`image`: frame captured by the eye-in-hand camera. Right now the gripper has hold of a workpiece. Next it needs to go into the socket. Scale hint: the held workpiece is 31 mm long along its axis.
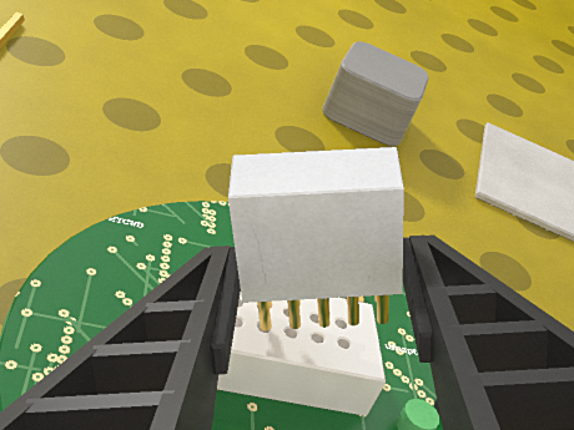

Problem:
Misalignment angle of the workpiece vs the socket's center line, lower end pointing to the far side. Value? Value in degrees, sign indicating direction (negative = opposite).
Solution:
10
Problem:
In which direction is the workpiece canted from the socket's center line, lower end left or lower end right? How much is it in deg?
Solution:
21 deg right
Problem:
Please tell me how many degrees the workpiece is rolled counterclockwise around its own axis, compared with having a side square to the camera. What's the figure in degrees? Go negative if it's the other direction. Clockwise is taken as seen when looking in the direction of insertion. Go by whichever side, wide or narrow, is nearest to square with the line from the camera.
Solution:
-1
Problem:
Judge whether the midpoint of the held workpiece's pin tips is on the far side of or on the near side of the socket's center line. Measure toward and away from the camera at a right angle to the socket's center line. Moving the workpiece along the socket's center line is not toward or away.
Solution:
Near side
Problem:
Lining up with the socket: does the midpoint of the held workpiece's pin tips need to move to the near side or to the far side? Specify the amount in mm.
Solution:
1.4 mm to the far side
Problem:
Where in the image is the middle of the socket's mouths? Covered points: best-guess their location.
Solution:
(291, 321)
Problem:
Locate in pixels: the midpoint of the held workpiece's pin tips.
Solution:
(324, 312)
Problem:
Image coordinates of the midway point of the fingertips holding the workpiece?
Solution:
(320, 253)
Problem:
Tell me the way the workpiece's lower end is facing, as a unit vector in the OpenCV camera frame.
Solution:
[0.03, 0.82, 0.58]
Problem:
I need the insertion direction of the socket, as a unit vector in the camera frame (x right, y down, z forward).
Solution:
[-0.36, 0.79, 0.49]
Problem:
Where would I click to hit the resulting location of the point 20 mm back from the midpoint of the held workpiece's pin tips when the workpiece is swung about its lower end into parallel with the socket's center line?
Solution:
(366, 227)
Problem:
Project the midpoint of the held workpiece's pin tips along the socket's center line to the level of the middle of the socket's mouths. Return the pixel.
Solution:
(311, 337)
